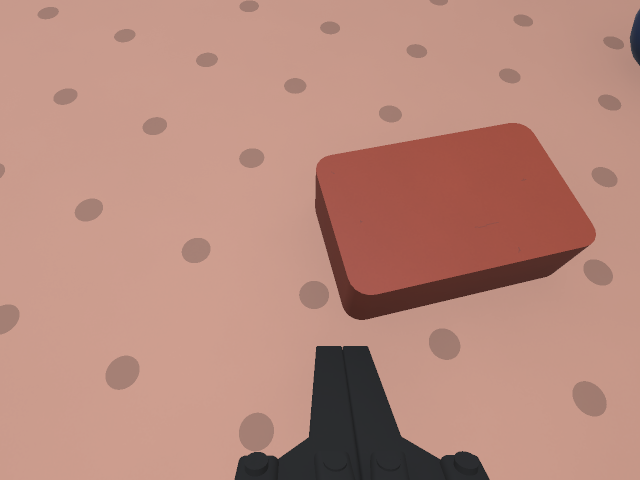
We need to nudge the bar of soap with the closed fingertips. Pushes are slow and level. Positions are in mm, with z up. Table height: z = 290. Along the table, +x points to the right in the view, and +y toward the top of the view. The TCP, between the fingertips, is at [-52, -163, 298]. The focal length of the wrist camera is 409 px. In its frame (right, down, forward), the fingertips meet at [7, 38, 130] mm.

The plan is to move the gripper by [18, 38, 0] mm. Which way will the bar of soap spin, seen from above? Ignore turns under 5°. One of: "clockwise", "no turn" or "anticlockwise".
clockwise

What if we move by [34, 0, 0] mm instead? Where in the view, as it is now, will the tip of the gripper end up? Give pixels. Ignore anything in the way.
[449, 361]

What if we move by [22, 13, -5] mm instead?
[402, 325]

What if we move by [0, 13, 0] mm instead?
[340, 320]

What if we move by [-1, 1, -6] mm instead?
[337, 360]
